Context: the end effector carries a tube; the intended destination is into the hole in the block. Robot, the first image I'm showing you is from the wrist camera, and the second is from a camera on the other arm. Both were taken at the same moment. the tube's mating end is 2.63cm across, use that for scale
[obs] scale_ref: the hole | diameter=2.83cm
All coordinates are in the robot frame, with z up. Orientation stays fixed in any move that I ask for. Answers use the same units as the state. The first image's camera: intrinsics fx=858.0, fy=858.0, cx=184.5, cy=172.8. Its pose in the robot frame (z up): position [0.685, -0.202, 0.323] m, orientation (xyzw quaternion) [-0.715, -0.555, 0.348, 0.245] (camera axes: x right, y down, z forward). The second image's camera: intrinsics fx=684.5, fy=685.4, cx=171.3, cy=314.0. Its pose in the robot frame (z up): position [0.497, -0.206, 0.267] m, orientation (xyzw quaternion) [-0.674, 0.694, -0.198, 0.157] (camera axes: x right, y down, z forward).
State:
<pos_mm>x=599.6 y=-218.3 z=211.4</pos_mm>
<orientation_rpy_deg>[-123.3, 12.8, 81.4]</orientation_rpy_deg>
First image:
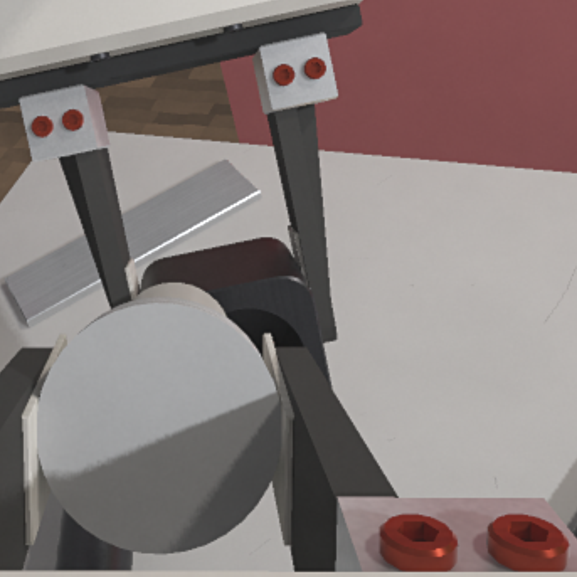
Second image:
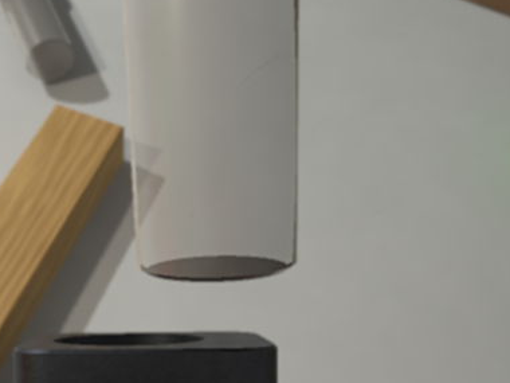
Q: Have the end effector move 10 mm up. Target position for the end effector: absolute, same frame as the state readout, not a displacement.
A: x=599.6 y=-218.3 z=221.4

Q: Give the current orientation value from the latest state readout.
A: [-123.3, 12.8, 81.4]

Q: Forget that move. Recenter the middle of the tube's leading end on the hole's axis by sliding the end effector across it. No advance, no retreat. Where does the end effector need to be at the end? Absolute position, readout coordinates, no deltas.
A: x=607.5 y=-203.7 z=198.6
